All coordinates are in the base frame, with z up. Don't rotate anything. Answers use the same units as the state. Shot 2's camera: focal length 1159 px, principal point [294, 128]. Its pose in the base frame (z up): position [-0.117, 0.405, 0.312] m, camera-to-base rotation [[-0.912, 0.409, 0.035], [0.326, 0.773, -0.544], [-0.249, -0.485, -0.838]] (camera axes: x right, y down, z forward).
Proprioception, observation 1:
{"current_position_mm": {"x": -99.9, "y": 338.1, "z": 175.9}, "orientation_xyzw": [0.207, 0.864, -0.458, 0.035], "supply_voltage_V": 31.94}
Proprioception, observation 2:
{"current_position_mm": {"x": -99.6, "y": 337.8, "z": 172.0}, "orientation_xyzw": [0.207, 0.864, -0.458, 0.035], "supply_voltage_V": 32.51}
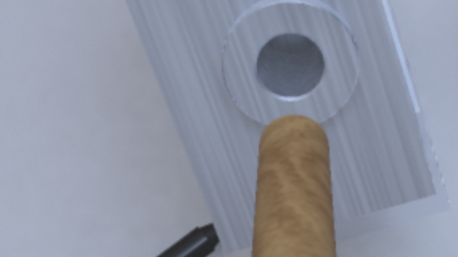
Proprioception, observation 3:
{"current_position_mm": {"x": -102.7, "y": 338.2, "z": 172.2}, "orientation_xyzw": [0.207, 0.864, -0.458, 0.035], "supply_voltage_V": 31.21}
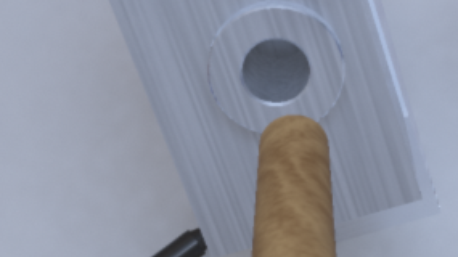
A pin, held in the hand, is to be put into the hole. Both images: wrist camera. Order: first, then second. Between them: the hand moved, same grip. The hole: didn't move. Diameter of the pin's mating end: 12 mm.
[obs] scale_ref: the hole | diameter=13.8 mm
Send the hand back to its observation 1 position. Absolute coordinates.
{"x": -99.9, "y": 338.1, "z": 175.9}

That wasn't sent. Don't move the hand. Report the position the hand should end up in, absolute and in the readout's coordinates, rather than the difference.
{"x": -102.7, "y": 338.2, "z": 172.2}
